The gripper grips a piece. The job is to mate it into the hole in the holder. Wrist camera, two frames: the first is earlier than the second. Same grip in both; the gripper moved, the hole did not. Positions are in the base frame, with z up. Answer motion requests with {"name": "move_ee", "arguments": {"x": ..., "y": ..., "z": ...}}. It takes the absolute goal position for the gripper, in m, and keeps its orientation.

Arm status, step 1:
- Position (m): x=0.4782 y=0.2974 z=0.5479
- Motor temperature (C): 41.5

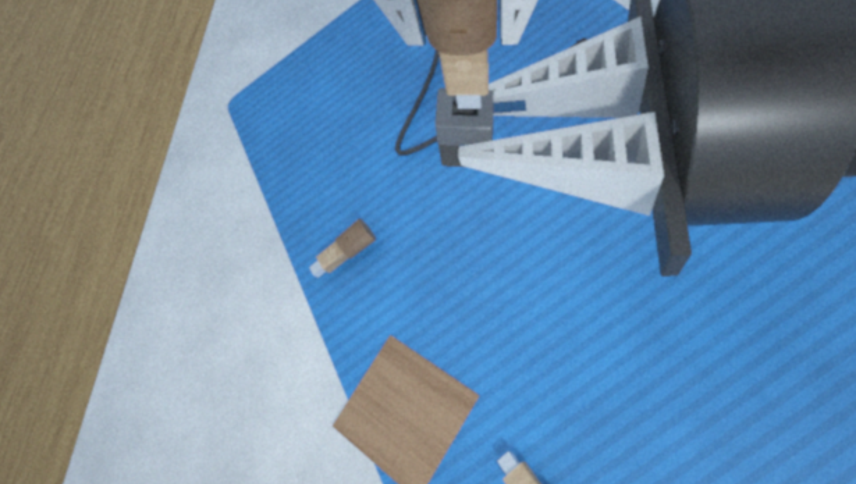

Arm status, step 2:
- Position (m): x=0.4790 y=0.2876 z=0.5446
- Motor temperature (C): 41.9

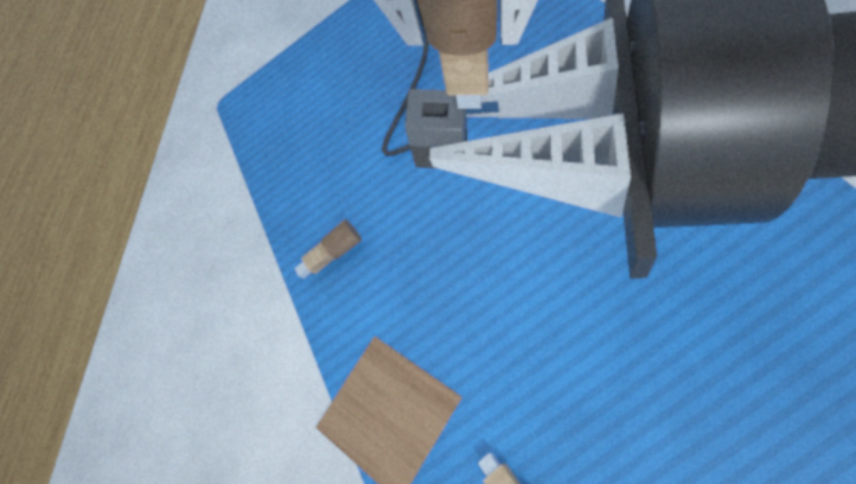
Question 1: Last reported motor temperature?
41.9 C
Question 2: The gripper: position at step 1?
x=0.4782 y=0.2974 z=0.5479
